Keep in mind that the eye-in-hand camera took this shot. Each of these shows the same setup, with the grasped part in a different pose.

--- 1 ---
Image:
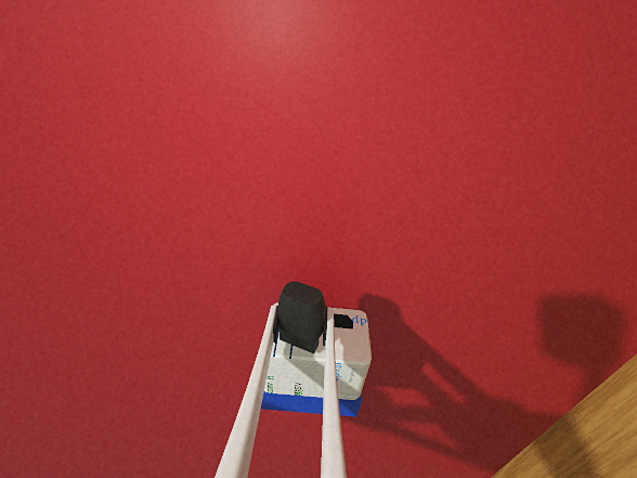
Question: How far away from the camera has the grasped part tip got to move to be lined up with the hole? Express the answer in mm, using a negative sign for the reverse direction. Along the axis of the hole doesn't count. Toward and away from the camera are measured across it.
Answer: 17.0
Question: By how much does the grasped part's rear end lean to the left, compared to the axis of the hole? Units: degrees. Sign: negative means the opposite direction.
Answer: 3
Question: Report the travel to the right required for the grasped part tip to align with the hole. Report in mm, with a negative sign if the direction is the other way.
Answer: 16.3
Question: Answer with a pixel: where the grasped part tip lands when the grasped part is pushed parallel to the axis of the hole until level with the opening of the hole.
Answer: (300,342)

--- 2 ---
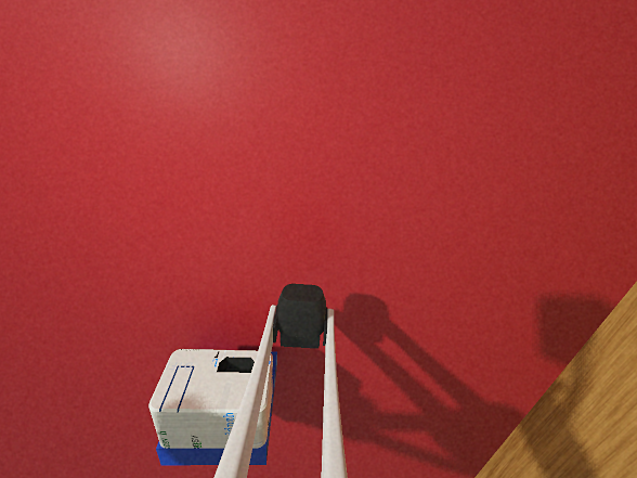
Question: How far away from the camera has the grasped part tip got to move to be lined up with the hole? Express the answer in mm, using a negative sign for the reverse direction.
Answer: 6.1
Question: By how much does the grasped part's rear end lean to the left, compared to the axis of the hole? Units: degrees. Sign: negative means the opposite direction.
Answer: 2
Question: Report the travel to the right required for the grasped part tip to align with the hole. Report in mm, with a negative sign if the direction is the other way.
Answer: -31.7
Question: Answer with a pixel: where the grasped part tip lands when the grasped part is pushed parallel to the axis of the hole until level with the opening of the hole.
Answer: (298,369)

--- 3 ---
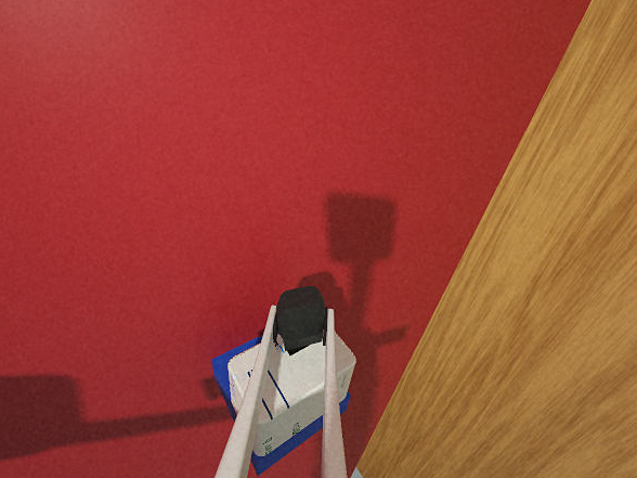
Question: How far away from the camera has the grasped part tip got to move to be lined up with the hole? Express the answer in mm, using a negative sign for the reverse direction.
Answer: 0.1
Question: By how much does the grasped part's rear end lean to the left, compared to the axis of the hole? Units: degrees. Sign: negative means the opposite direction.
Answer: 5
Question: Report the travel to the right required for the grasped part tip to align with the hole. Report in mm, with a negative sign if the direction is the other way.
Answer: 0.0
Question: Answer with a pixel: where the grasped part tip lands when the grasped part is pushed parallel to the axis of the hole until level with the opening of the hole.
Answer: (301,340)

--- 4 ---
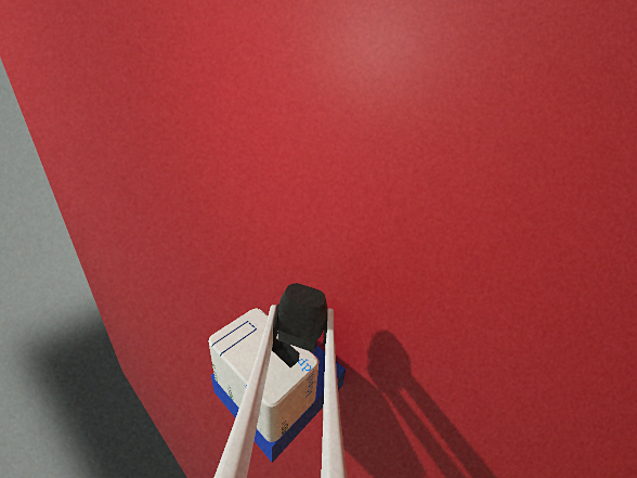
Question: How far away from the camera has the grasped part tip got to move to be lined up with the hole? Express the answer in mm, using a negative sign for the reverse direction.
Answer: 3.0
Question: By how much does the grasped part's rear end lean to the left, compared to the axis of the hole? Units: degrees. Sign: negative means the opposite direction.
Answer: -4
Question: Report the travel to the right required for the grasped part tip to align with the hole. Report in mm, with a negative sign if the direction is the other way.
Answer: -6.8
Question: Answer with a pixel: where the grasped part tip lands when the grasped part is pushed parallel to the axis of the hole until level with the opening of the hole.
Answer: (297,355)

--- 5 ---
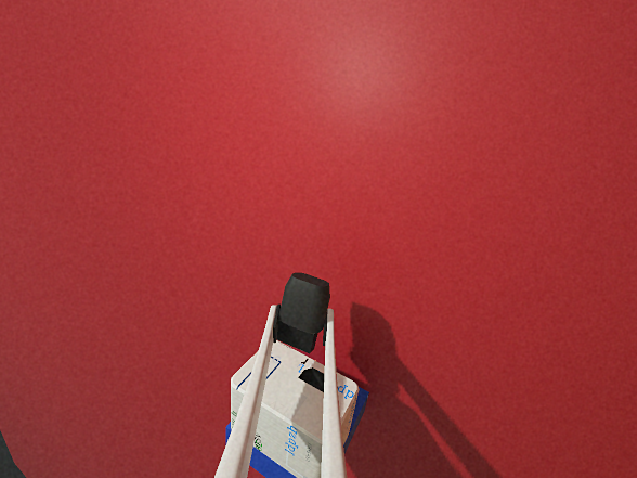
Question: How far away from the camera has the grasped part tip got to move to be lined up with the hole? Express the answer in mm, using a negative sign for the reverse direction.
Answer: -6.5
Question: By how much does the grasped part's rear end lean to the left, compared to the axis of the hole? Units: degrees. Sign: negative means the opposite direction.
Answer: -6
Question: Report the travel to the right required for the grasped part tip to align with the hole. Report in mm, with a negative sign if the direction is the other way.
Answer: 13.6
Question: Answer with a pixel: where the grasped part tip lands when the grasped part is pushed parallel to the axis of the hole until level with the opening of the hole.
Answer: (293,365)

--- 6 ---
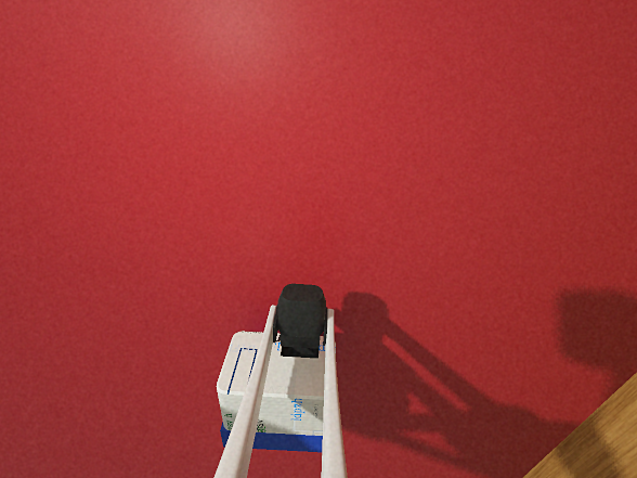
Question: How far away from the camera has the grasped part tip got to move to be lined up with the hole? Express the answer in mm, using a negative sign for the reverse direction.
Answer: 0.0
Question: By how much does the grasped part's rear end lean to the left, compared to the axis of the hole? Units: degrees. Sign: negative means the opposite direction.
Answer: 0
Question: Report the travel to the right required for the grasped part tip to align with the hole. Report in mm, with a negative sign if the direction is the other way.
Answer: 0.0
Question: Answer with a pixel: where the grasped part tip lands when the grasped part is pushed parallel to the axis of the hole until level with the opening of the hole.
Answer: (300,349)

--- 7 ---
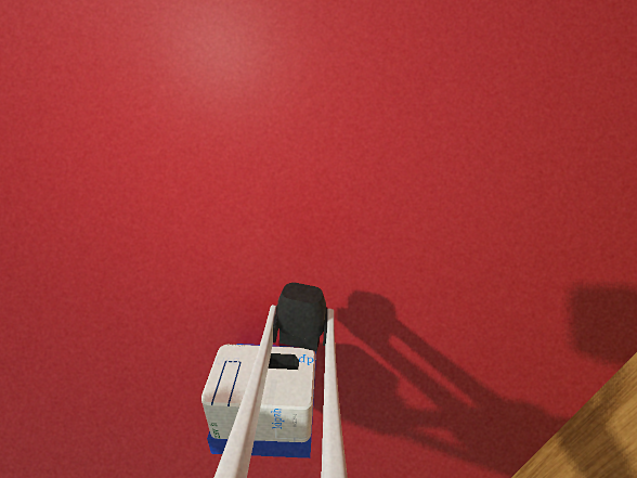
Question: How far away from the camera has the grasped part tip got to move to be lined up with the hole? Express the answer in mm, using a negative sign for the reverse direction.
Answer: 4.4
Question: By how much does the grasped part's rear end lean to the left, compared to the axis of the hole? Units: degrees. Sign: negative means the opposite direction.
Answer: -1
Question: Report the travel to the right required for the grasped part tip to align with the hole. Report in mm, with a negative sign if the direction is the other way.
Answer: -9.8
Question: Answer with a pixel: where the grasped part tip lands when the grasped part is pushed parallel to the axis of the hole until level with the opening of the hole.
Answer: (300,367)

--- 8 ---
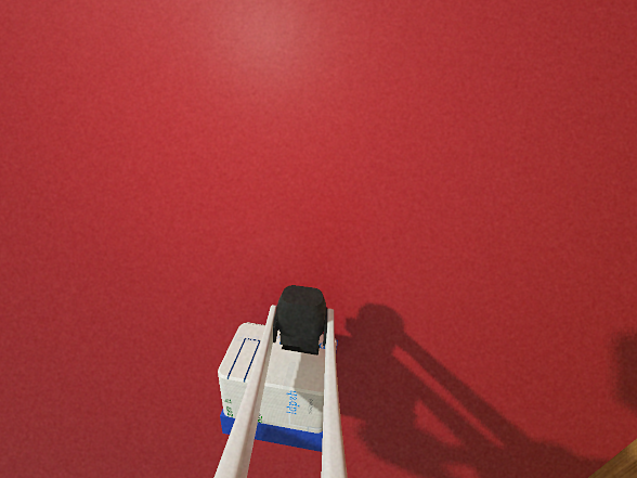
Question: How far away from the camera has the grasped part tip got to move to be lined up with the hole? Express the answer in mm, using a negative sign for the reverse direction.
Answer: 3.1
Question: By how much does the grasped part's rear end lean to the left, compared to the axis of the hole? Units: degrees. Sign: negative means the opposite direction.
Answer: 0
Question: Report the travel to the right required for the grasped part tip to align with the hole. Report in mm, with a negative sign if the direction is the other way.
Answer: 0.6
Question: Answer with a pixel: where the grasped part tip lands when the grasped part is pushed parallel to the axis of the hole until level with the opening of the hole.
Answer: (299,349)
